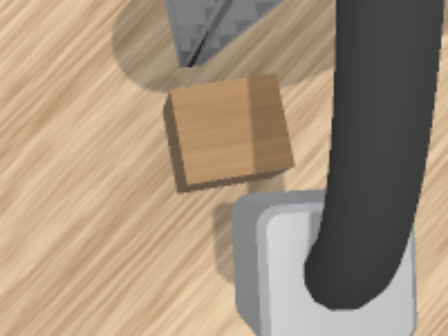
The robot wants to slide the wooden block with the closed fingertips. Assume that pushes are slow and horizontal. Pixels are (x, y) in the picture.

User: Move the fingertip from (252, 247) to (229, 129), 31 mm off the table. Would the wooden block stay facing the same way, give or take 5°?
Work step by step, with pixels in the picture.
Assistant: In the picture, it goes mostly up.
The center of mass is at (224, 136). Projected to the push's height, it's at (229, 130).
The push's line passes through the center of mass.
Pushing up, through the center of mass, slides it with almost no turn.
Answer: Yes
